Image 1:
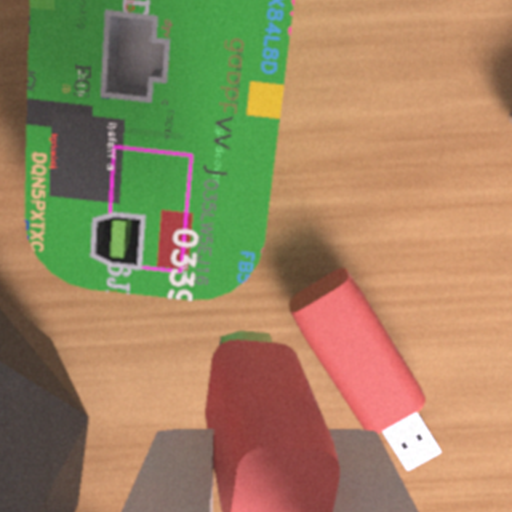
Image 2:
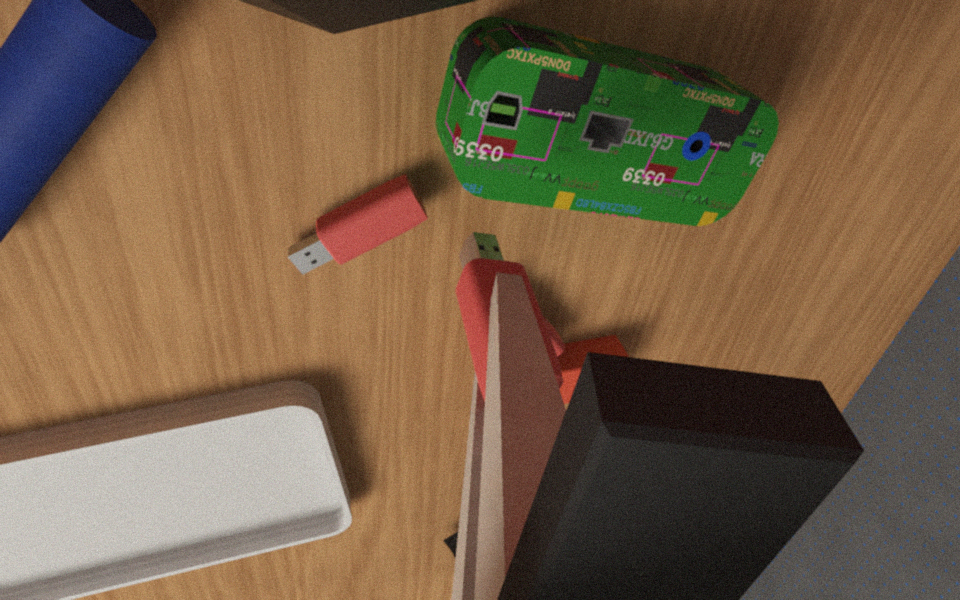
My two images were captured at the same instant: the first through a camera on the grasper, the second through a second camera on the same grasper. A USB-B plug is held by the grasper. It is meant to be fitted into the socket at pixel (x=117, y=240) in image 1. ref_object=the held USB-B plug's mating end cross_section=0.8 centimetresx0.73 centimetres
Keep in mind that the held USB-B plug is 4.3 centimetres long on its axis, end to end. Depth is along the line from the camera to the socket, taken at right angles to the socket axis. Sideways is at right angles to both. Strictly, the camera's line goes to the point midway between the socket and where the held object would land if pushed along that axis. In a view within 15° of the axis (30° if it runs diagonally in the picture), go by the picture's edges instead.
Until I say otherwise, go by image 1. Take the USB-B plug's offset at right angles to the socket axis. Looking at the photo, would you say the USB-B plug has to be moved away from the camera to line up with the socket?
No

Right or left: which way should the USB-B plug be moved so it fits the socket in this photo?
left

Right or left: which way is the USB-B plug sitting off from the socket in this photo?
right

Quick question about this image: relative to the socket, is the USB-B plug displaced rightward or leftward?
It's displaced rightward.

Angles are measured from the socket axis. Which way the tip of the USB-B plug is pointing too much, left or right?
It points too much to the left.

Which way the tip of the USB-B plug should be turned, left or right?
It should be turned to the right.
